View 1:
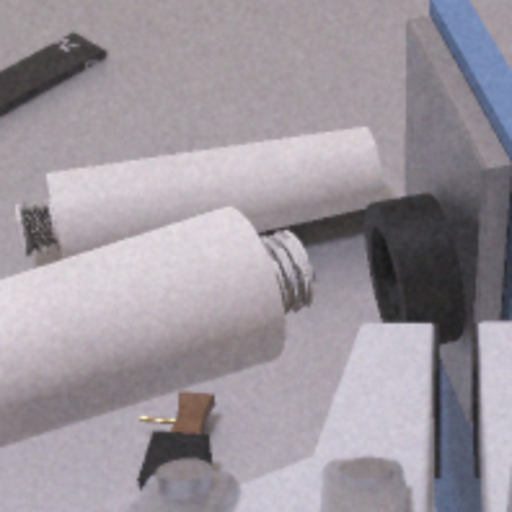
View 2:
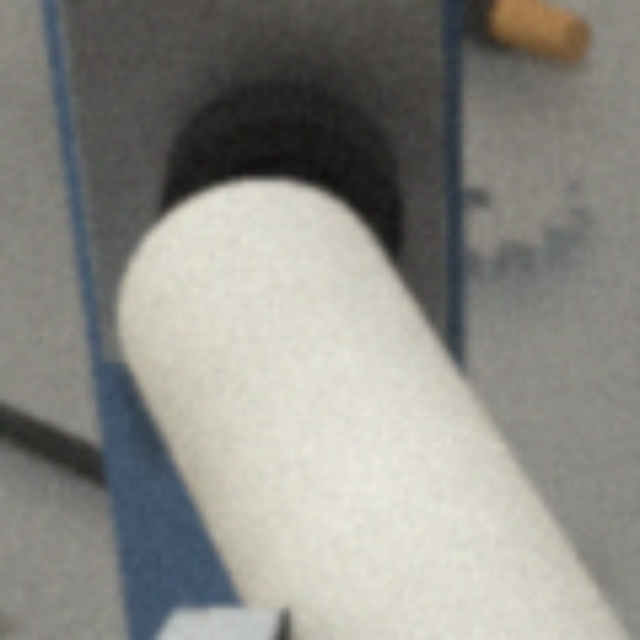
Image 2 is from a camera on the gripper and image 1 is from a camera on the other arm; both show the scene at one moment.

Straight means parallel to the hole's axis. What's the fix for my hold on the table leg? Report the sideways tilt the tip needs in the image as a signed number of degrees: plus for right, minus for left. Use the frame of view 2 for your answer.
14°
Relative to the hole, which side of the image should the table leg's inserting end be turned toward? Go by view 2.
Right
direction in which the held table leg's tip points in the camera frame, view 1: [0.84, -0.28, 0.47]
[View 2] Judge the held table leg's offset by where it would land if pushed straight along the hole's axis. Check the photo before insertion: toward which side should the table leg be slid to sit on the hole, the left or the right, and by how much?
The right, 4.9 mm
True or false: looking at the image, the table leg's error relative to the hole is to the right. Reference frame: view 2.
False
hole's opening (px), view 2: (281,230)
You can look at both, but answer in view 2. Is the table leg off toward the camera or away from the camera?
toward the camera
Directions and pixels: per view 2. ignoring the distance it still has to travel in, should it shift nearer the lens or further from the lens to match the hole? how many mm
further from the lens, 2.2 mm
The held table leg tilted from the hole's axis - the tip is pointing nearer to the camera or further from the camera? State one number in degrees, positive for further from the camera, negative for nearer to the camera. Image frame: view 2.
7
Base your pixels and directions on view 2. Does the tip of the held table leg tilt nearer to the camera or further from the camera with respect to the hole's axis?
further
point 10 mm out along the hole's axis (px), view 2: (280,270)
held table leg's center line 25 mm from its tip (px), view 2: (287,366)
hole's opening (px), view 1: (385,278)
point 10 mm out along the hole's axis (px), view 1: (334,288)
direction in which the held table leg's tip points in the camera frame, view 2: [-0.31, -0.46, 0.83]
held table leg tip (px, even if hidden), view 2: (237,276)
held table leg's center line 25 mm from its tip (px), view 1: (175,307)
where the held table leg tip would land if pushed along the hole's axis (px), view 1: (378,252)
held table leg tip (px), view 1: (297,268)
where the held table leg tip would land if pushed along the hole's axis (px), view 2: (241,212)
